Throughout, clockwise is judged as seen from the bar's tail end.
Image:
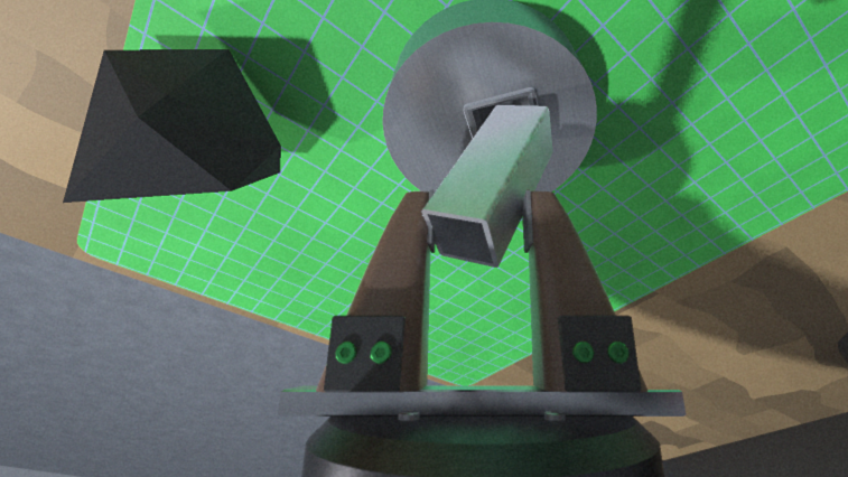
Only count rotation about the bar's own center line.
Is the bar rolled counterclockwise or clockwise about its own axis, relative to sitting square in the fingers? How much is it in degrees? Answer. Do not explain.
14 degrees counterclockwise
